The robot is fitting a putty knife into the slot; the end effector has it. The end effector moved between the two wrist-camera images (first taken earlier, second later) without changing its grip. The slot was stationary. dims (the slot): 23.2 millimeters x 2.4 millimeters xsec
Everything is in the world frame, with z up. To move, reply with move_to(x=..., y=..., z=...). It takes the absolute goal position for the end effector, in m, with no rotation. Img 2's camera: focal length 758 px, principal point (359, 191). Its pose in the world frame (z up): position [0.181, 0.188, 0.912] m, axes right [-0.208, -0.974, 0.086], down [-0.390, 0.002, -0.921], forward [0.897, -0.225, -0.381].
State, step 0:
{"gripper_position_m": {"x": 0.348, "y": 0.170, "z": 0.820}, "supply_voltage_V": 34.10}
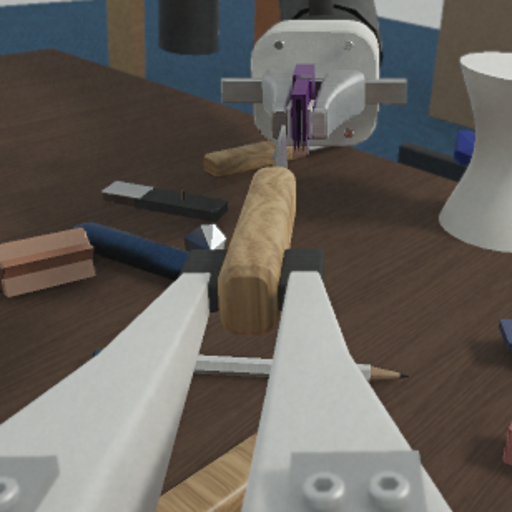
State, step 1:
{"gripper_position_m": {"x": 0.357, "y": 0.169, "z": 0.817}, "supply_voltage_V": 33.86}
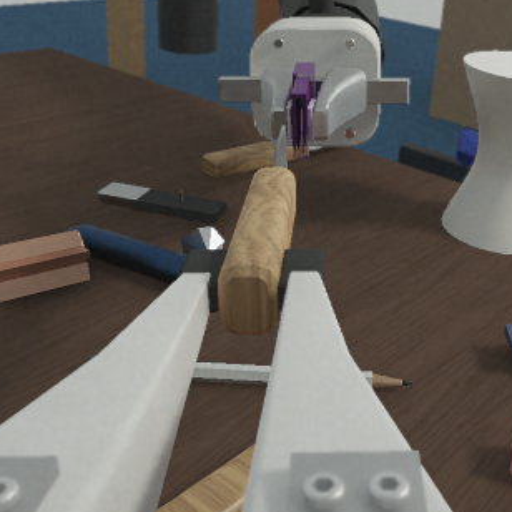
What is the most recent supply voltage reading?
33.86 V
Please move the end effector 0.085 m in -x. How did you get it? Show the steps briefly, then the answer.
Now at {"x": 0.357, "y": 0.169, "z": 0.817}
Move by {"x": -0.085, "y": 0.000, "z": 0.000}
x: 0.357 - 0.085 = 0.272
y: 0.169 + 0.000 = 0.169
z: 0.817 + 0.000 = 0.817
Final answer: move_to(x=0.272, y=0.169, z=0.817)
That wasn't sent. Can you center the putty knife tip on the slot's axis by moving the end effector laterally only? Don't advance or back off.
move_to(x=0.356, y=0.164, z=0.825)
